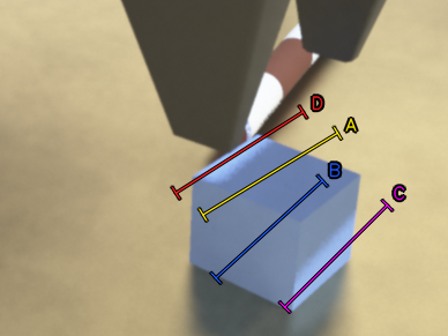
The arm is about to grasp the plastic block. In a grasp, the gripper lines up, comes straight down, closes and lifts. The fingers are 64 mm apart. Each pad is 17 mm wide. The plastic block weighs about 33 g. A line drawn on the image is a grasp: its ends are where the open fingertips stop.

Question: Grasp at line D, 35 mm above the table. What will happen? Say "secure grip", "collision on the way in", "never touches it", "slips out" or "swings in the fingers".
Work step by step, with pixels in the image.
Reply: Open fingertips: [175, 193] and [303, 111]
Way in: clear.
Between the pads: nothing. They close 5 mm short of it.
Answer: never touches it
